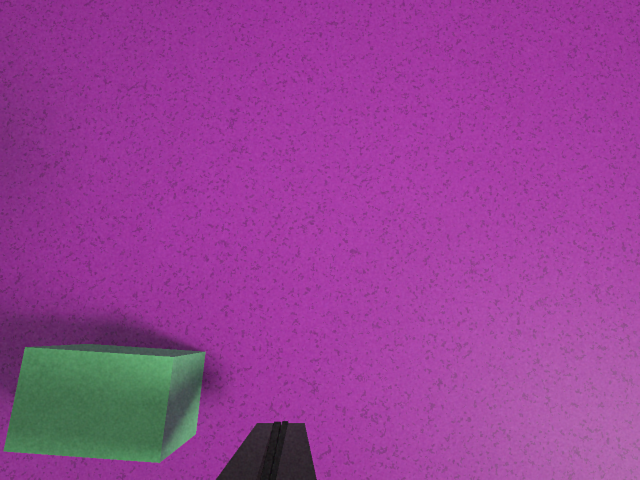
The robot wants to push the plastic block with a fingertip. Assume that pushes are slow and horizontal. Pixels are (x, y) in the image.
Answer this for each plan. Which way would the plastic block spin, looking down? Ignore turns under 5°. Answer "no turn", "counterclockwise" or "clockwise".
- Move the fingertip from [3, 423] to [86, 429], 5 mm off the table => counterclockwise
